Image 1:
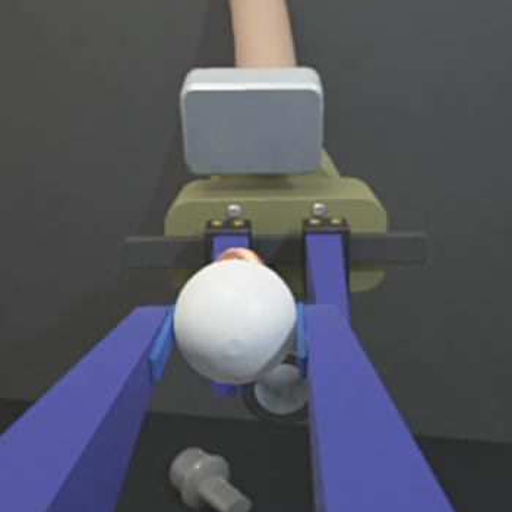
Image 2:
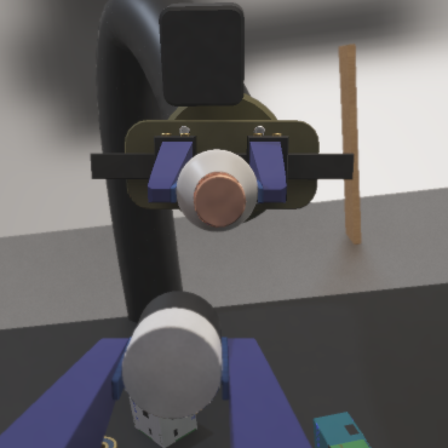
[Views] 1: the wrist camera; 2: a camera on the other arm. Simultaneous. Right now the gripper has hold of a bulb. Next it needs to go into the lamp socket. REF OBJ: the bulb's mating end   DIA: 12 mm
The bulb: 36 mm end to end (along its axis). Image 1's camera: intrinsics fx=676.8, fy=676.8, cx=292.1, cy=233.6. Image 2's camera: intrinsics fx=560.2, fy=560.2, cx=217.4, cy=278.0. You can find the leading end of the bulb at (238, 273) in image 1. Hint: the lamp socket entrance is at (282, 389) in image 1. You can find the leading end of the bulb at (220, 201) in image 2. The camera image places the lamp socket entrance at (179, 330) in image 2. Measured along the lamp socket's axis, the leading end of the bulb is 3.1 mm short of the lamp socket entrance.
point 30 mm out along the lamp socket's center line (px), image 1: (285, 466)
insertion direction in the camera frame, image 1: [-0.03, -0.26, 0.96]
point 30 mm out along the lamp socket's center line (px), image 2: (186, 293)
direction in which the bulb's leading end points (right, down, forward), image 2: [0.03, 0.24, -0.97]
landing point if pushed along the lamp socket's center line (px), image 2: (220, 203)
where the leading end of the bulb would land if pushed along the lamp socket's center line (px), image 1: (239, 269)

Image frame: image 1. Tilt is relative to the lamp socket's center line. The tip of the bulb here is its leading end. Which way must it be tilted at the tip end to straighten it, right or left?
right

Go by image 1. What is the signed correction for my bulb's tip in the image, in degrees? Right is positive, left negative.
1.6°

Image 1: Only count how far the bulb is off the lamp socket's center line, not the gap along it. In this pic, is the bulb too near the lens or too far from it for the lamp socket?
Too near

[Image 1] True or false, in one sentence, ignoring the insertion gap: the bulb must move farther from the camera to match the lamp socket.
True, it must move farther from the camera.

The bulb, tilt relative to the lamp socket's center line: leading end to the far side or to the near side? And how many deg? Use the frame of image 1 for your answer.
near side, 0.6°

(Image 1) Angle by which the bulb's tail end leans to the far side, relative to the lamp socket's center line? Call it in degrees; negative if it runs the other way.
0.6

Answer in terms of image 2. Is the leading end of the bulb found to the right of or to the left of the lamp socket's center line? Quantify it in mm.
right, 9 mm

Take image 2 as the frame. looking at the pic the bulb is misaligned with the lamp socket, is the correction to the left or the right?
to the left
